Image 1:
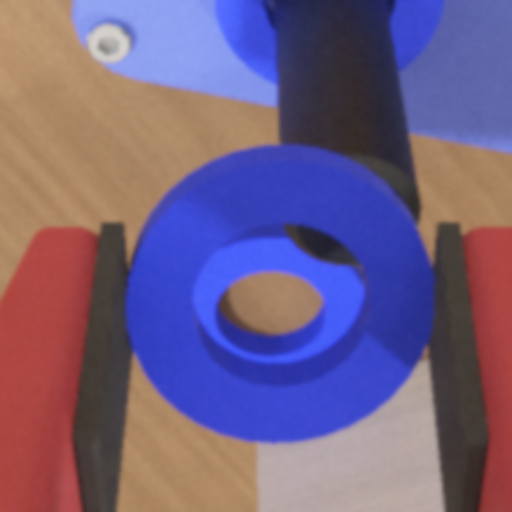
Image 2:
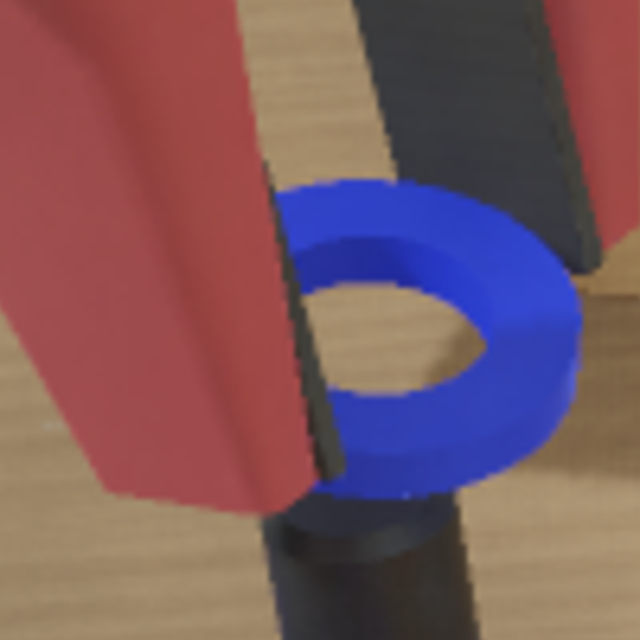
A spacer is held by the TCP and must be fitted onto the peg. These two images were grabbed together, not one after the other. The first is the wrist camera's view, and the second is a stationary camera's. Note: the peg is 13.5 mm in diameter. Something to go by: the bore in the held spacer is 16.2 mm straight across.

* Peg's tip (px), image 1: [352, 221]
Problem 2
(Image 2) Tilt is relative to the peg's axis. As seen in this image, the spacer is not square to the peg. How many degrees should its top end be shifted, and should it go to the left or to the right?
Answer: 9.3 degrees, to the left
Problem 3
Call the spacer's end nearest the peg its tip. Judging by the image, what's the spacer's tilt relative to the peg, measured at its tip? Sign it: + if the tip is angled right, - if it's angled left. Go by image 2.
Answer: -9.3°
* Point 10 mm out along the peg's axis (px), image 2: [333, 369]
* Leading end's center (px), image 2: [373, 361]
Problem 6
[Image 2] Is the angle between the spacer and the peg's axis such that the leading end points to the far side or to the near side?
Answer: Far side
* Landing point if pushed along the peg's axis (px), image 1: [277, 245]
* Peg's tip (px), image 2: [355, 492]
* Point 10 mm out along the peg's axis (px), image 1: [359, 291]
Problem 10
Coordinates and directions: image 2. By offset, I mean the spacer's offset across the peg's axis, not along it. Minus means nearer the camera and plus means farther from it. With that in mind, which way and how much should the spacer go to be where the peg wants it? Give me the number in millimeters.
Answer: -7.1 mm
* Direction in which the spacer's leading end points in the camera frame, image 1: [-0.07, -0.28, 0.96]
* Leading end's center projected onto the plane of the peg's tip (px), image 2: [385, 432]
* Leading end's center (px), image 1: [278, 284]
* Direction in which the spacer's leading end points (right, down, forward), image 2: [-0.16, 0.72, 0.68]
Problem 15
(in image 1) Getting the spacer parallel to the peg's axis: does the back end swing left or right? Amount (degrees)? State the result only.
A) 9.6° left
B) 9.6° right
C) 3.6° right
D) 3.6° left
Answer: D
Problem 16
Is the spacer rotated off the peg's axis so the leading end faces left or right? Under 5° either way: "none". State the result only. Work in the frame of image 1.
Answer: none
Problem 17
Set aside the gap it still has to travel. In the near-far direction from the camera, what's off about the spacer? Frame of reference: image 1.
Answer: It's too far from the camera.
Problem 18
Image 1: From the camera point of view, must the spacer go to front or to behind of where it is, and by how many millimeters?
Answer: To front, 2.3 mm
